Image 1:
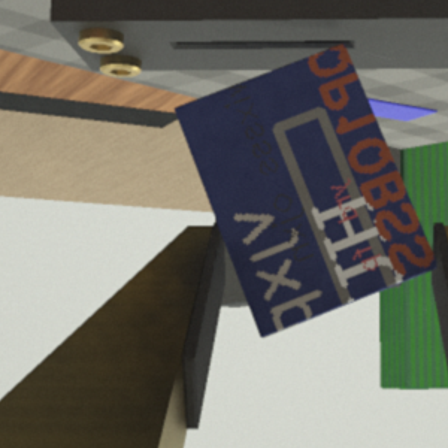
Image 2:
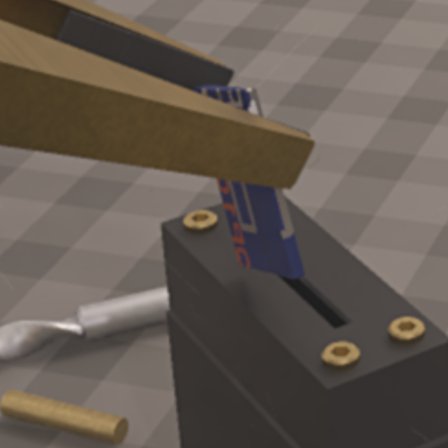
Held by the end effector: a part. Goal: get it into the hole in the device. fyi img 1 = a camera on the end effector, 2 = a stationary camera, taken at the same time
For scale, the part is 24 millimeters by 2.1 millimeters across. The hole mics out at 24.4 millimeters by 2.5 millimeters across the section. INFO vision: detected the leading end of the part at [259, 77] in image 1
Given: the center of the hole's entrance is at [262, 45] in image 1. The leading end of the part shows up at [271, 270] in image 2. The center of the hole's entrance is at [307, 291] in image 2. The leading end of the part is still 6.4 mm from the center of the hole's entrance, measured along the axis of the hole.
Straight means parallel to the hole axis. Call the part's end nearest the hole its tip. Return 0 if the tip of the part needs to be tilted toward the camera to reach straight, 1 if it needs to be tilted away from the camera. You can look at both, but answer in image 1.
0
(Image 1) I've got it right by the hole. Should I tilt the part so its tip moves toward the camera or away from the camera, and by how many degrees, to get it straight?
Tip toward the camera, 3°
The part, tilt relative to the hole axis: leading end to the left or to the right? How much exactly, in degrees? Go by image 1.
left, 22 deg
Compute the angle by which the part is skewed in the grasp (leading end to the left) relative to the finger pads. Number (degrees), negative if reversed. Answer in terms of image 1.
22
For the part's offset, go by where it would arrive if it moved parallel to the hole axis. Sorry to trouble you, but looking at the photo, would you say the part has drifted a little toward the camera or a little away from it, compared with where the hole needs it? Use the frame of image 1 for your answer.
toward
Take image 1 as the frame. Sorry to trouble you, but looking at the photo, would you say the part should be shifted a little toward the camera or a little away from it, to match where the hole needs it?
away
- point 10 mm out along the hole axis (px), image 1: [261, 114]
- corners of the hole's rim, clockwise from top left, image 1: [174, 43], [350, 41], [350, 46], [176, 48]
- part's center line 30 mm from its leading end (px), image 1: [344, 288]
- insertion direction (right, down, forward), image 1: [0.00, -0.98, 0.20]
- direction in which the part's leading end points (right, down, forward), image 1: [-0.37, -0.90, 0.22]
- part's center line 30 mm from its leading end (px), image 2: [225, 99]
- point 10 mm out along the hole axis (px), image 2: [303, 241]
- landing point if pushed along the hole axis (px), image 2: [273, 302]
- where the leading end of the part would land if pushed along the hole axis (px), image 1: [260, 31]
